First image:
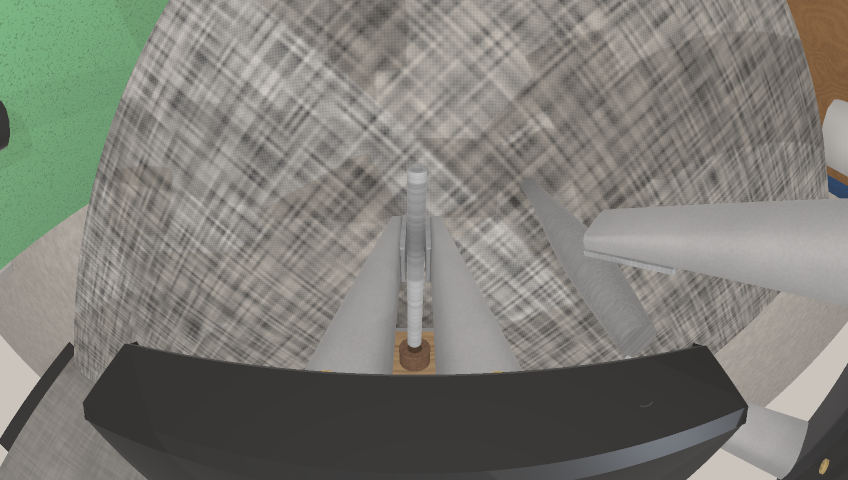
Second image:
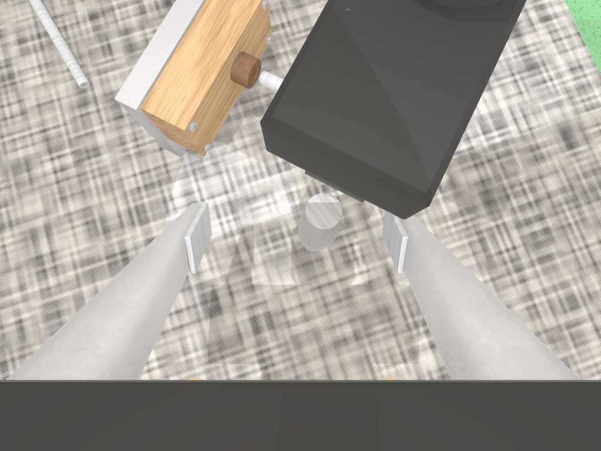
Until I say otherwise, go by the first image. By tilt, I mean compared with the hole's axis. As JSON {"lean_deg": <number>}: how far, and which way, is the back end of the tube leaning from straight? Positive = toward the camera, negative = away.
{"lean_deg": 6}
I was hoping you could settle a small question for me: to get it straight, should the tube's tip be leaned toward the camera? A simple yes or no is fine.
Yes
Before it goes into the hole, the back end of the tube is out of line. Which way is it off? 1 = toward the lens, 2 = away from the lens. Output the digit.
1
